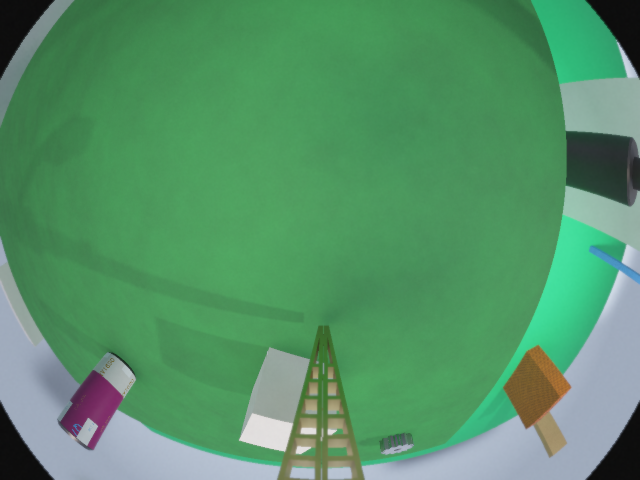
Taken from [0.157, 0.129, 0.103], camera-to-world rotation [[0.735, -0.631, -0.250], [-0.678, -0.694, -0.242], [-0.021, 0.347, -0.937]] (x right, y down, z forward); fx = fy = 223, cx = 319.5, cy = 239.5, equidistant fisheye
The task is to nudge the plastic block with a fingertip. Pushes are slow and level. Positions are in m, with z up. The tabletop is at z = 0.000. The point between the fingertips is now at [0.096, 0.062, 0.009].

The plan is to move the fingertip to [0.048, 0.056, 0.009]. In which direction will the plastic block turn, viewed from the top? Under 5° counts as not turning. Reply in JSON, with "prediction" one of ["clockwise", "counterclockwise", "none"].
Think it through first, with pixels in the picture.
The push goes from [323, 330] to [278, 366].
In the picture, it goes mostly left.
The center of mass is at [285, 407]. Projected to the push's height, it's at [288, 388].
The push's line passes above the center of mass.
Pushing left, above the center of mass, turns it counterclockwise.
Answer: {"prediction": "counterclockwise"}
